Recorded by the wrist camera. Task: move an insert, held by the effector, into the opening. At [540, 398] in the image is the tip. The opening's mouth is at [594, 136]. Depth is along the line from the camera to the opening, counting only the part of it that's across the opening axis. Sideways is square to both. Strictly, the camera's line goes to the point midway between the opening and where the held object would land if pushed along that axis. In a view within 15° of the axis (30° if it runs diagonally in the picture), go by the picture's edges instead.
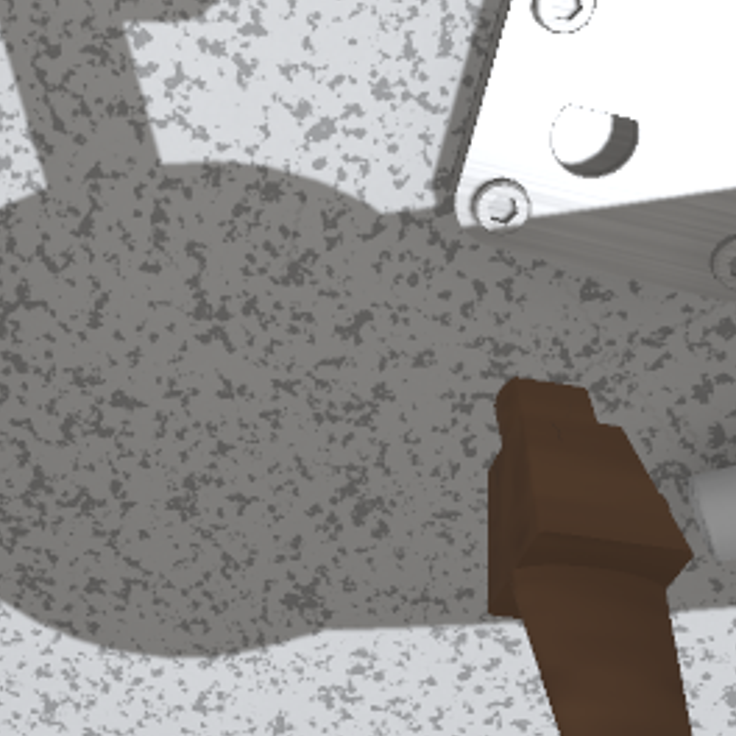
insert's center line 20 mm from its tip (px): [585, 574]
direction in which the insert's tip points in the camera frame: [0.01, -0.64, 0.77]

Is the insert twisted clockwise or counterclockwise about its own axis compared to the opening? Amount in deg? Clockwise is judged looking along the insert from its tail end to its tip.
1 deg clockwise

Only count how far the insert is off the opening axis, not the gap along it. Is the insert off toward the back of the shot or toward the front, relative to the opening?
Toward the back

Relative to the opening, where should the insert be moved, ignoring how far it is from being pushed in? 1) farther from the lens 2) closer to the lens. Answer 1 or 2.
2

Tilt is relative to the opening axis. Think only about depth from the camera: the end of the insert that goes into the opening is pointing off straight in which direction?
Toward the camera

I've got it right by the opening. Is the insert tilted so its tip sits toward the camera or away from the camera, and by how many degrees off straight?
Tip toward the camera, 20°
